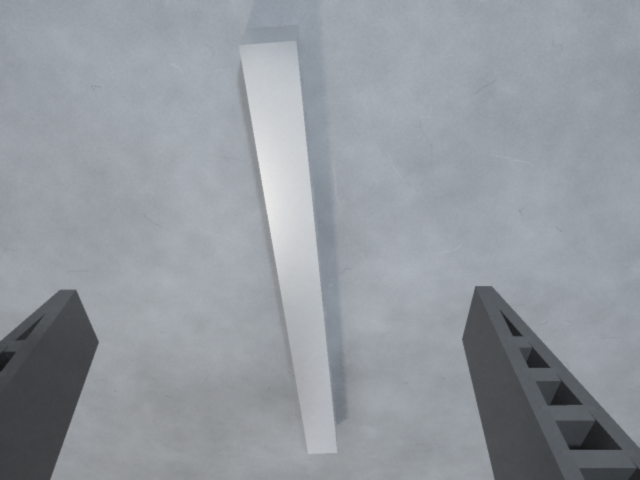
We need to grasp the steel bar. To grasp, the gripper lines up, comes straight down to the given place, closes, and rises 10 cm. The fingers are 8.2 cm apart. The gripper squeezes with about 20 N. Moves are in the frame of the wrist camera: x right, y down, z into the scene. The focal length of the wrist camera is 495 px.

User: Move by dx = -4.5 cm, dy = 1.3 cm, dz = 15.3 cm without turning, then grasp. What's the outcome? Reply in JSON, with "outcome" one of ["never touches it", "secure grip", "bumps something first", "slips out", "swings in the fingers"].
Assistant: {"outcome": "bumps something first"}

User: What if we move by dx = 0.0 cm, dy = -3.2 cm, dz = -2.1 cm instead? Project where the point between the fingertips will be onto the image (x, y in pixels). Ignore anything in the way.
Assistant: (267, 150)

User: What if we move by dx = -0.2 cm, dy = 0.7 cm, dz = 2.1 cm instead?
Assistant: (276, 329)

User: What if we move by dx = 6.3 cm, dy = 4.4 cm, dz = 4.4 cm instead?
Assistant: (495, 439)

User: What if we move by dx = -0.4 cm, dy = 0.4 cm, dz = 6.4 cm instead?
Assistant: (282, 298)

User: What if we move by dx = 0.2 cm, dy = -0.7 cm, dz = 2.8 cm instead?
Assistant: (294, 274)

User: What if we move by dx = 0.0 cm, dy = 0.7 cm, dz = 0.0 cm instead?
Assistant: (277, 347)

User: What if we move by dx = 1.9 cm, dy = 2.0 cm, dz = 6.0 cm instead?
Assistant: (347, 349)

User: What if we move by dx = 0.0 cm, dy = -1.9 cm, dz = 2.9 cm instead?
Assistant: (286, 231)
